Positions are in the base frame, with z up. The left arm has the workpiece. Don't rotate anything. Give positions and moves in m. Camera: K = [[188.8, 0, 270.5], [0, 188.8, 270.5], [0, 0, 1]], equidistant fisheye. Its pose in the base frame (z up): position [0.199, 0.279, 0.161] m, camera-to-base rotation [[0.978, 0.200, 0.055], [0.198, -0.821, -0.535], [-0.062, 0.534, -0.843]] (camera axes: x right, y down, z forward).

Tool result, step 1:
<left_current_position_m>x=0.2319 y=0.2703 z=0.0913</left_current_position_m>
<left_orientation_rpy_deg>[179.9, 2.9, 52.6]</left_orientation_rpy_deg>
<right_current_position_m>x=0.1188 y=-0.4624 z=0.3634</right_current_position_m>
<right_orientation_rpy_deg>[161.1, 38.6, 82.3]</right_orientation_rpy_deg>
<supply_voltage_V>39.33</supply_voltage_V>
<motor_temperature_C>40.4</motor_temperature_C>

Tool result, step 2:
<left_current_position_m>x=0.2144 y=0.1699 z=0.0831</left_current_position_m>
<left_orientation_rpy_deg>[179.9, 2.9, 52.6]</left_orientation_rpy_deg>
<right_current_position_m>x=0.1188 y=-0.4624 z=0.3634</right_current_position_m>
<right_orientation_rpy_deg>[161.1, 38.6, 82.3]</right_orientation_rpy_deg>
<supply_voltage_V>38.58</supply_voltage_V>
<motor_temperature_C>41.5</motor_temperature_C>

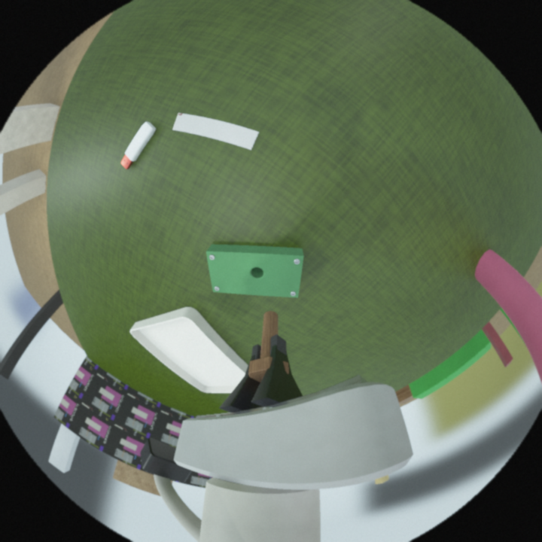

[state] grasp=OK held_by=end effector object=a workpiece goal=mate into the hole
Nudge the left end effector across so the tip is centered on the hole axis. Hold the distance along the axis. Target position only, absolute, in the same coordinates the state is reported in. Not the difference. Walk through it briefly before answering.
Now at x=0.2144 y=0.1699 z=0.0831
Move by x=-0.0181 y=0.0123 z=0.0000
x: 0.2144 - 0.0181 = 0.1963
y: 0.1699 + 0.0123 = 0.1822
z: 0.0831 + 0.0000 = 0.0831
=> x=0.1963 y=0.1822 z=0.0831
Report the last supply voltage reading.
38.58 V
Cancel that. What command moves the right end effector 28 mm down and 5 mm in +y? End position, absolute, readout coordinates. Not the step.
x=0.1188 y=-0.4574 z=0.3354
